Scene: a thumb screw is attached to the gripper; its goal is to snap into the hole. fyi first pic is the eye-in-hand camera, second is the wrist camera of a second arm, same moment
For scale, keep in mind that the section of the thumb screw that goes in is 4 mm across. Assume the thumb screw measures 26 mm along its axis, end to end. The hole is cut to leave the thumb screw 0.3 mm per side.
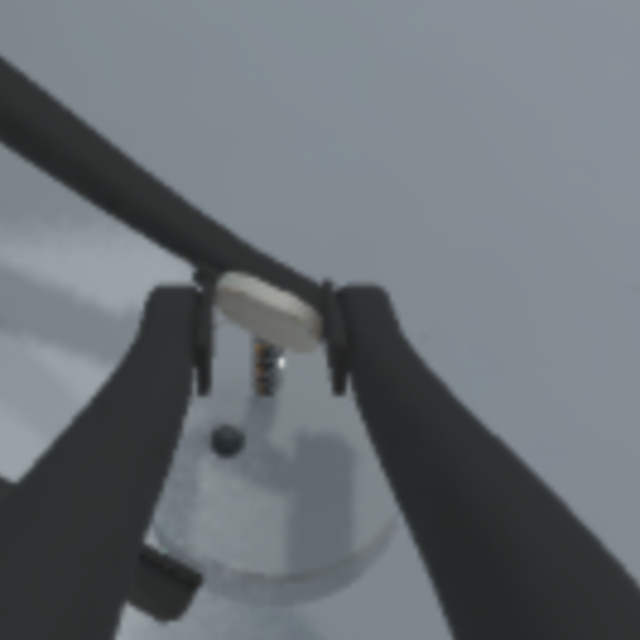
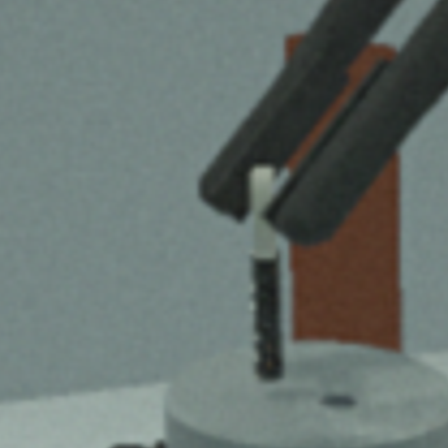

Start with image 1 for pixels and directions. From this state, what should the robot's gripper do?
Shift the thumb screw 5.3 mm left and 7.1 mm to the near side. Then guide it straight in.
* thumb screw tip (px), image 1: (266, 384)
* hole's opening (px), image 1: (226, 440)
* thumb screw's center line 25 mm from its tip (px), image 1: (269, 300)
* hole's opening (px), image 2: (338, 400)
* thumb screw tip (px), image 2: (268, 377)
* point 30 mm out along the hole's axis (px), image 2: (342, 163)
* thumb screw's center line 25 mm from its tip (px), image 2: (263, 182)
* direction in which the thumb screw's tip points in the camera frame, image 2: [0.02, 0.90, 0.43]
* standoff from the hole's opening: 2.5 mm
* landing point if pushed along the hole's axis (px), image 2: (268, 396)
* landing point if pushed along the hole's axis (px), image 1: (266, 391)
